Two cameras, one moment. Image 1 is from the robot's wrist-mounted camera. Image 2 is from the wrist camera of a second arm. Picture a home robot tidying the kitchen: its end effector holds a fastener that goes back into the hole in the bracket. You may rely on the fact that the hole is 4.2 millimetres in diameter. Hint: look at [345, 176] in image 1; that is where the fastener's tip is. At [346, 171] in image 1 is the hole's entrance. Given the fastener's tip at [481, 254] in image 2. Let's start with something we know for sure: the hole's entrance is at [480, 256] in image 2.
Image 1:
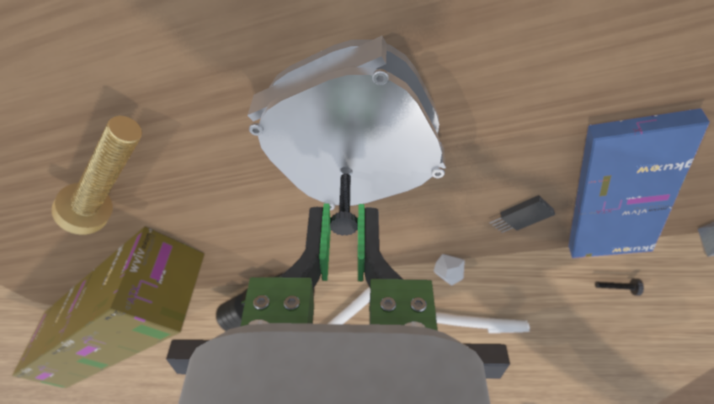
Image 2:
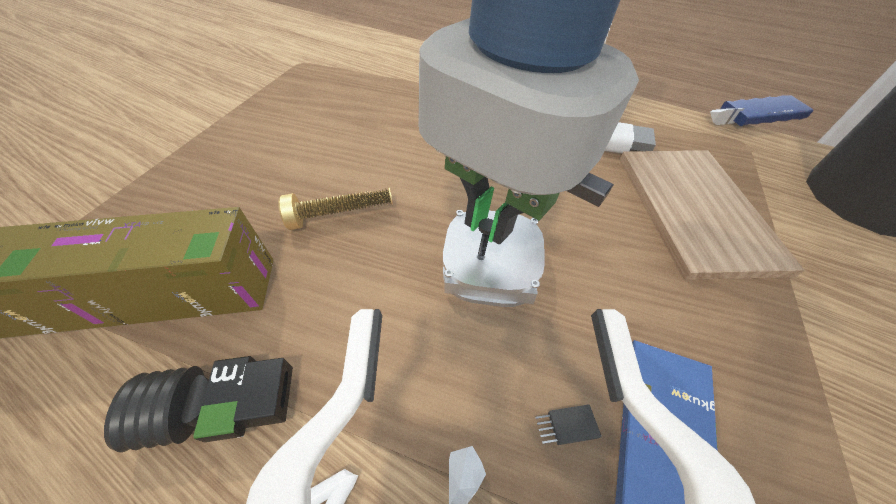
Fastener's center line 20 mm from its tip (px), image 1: [344, 219]
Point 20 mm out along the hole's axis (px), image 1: [342, 215]
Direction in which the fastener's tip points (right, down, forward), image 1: [0.01, -0.74, 0.67]
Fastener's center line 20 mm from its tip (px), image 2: [487, 229]
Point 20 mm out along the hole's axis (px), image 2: [483, 233]
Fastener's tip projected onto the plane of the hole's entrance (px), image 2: [480, 256]
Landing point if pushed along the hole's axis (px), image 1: [346, 171]
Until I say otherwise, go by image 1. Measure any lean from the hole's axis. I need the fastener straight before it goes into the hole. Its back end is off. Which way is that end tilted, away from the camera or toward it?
Toward the camera.
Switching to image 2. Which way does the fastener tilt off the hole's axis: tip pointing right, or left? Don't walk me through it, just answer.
Left
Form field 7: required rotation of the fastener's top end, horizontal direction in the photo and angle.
Left, 4°
